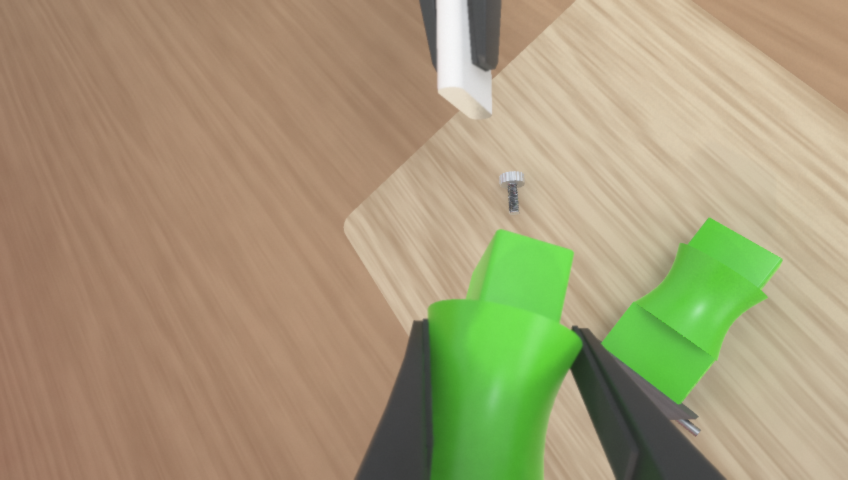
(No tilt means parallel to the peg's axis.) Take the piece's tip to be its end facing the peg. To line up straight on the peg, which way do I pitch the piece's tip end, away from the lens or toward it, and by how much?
Toward the lens, 16.4°

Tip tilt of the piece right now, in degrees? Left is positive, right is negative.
-14.7°

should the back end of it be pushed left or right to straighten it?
right

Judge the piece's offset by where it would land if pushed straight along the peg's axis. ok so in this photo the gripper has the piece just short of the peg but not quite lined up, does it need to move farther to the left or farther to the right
farther to the left

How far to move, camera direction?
9 mm toward the camera.

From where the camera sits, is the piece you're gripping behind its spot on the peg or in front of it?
Behind

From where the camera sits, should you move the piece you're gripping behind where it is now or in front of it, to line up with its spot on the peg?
In front

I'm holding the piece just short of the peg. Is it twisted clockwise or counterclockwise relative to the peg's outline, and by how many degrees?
Clockwise, 27.1 degrees.
